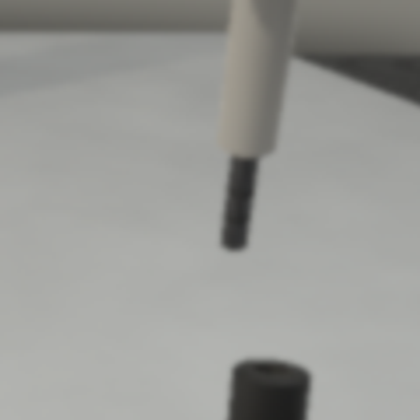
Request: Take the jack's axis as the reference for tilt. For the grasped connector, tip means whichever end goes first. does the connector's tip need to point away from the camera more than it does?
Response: no
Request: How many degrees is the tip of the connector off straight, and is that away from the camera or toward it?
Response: 20°, away from the camera
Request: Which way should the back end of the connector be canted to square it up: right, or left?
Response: It should be canted left.
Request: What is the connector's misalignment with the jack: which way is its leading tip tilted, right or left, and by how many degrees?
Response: Left, 3 degrees
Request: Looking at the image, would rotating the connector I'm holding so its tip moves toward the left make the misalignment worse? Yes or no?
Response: Yes
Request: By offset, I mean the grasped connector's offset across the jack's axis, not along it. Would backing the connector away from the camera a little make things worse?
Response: Yes
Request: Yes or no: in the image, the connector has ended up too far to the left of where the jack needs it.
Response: Yes
